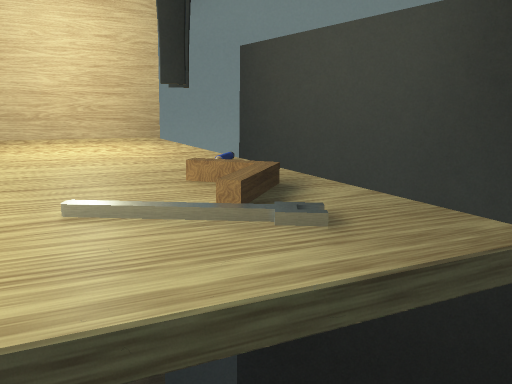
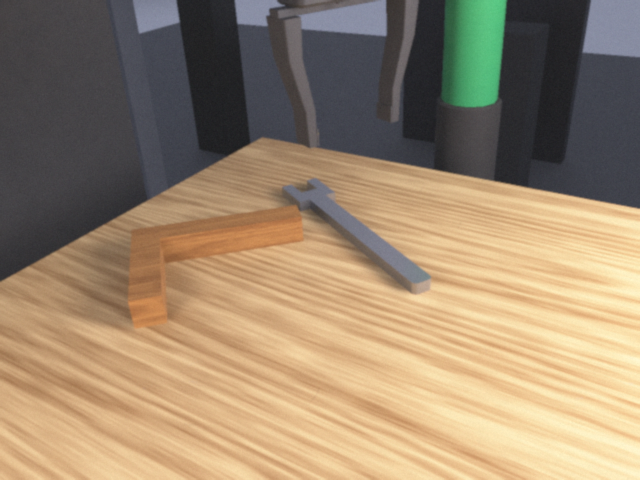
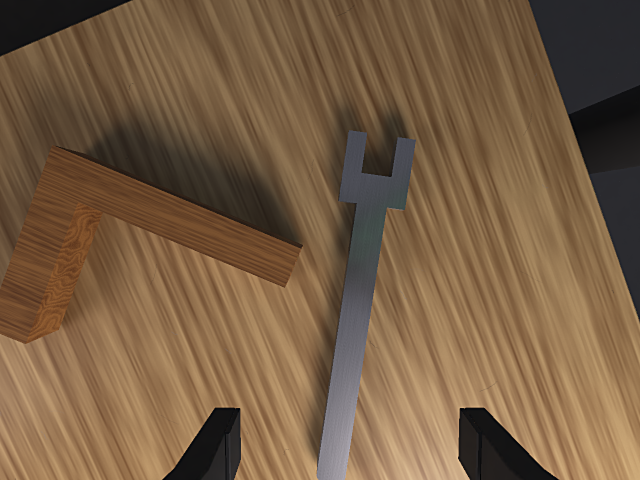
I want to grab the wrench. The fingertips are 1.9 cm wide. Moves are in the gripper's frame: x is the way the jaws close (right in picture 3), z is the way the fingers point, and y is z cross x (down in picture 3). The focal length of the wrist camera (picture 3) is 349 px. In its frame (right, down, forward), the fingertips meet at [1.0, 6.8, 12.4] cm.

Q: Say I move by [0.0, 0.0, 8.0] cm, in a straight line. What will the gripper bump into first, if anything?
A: Nothing
